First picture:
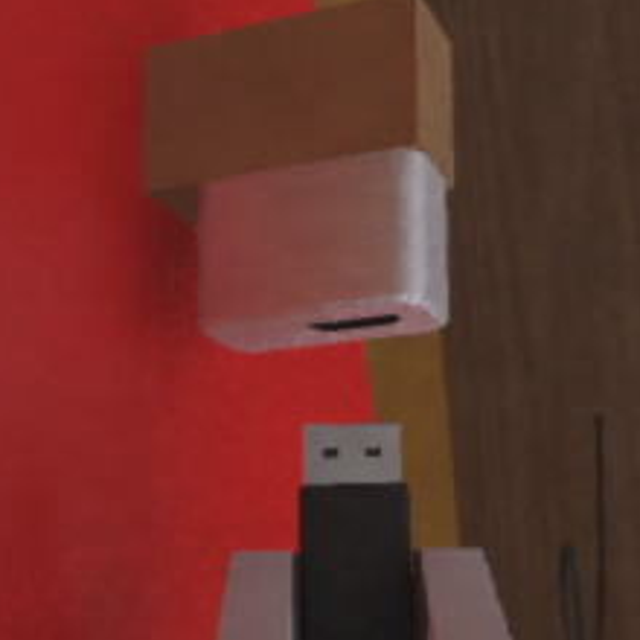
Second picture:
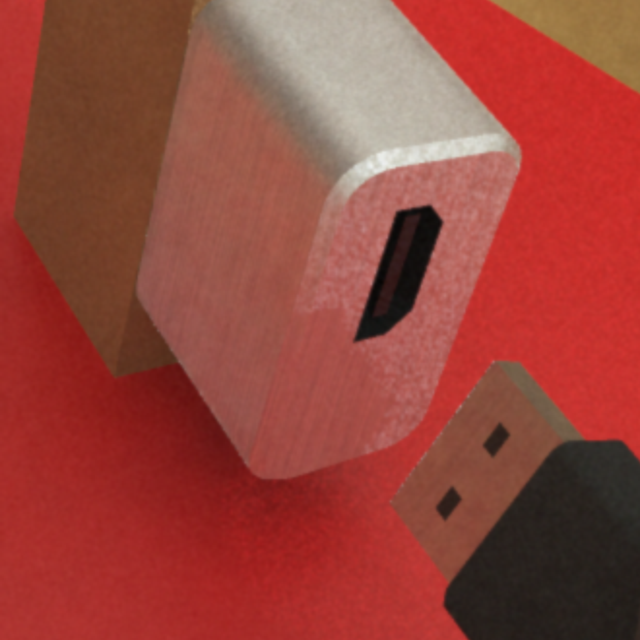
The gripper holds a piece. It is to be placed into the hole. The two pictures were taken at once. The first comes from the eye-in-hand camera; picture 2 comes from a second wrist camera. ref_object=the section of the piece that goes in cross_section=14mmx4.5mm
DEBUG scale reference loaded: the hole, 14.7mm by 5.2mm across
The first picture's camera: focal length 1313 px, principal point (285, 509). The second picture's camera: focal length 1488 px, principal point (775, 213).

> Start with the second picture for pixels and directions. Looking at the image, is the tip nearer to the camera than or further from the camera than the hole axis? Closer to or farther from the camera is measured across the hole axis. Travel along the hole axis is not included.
nearer

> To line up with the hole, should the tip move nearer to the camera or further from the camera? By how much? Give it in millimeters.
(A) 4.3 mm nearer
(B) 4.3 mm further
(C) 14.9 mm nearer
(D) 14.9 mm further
B

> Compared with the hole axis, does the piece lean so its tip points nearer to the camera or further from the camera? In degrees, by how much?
0°

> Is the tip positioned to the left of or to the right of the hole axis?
left

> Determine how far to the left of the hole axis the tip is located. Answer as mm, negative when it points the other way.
+3.7

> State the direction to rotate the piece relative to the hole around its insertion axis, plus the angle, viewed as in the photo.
counterclockwise, 22°

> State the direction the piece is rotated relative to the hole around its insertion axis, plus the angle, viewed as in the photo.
clockwise, 22°
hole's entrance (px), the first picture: (355, 323)
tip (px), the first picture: (350, 426)
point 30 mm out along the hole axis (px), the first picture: (357, 517)
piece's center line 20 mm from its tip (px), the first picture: (355, 562)
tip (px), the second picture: (460, 430)
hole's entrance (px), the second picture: (401, 272)
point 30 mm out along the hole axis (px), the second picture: (612, 542)
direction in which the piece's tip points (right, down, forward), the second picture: [-0.64, -0.62, 0.44]
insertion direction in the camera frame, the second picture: [-0.63, -0.64, 0.45]
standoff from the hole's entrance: 17.3 mm
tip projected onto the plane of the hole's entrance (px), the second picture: (343, 276)
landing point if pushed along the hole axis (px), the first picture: (349, 313)

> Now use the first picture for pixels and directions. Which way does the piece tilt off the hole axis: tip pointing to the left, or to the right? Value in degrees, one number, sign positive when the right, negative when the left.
-1
